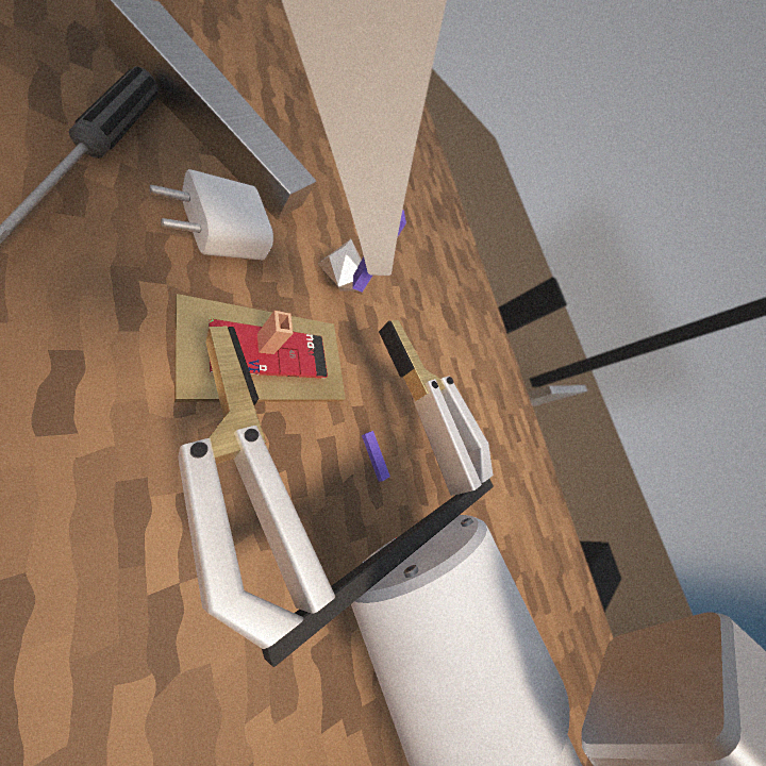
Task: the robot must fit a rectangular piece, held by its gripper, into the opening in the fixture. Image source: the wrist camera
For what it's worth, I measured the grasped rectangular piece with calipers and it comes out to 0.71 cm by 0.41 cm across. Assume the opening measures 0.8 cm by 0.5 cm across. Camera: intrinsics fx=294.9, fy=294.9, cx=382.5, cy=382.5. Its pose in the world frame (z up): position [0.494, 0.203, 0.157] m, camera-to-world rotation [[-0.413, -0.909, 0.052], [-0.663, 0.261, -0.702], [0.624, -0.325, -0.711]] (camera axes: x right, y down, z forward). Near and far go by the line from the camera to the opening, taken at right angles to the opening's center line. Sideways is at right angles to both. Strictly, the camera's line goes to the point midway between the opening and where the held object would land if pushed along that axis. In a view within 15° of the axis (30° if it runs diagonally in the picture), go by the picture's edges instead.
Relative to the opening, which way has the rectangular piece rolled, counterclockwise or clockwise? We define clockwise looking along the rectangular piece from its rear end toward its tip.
clockwise
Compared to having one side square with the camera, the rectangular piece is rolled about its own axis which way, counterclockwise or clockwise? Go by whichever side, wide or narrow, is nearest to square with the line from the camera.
counterclockwise
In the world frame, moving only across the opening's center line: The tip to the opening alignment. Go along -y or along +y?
+y
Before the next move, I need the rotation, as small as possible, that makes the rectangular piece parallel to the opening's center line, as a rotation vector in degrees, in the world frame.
[4, -10, 0]
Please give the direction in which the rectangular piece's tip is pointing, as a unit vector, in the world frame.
[-0.18, -0.07, -0.98]
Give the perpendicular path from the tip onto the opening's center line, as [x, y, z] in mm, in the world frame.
[8.1, 9.6, 0.0]
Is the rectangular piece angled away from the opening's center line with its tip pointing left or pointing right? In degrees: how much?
right, 11 degrees
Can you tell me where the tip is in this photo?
(357, 283)
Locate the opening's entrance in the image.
(284, 321)
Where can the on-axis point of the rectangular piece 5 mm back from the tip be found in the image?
(362, 274)
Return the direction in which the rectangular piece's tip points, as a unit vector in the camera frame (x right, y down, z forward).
[-0.49, 0.46, 0.74]
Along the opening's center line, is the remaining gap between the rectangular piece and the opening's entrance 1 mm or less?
no
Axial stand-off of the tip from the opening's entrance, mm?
44.6 mm
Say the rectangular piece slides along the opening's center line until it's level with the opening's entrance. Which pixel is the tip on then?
(307, 333)
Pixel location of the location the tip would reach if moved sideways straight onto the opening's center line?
(329, 265)
